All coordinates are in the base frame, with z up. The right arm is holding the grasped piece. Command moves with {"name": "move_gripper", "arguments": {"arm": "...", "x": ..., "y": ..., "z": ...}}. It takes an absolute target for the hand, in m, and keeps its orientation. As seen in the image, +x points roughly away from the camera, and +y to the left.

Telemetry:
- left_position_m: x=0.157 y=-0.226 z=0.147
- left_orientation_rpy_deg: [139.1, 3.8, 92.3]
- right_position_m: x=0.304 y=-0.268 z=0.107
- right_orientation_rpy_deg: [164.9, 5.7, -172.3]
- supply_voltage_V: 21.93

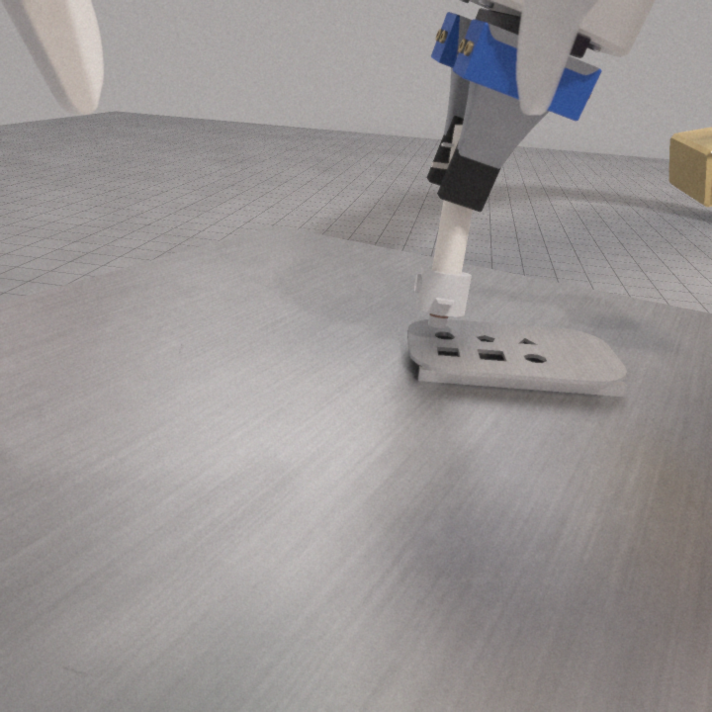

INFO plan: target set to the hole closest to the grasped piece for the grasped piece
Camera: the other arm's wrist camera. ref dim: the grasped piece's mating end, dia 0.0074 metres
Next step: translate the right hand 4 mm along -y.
{"name": "move_gripper", "arguments": {"arm": "right", "x": 0.304, "y": -0.272, "z": 0.107}}
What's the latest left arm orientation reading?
[139.1, 3.8, 92.3]
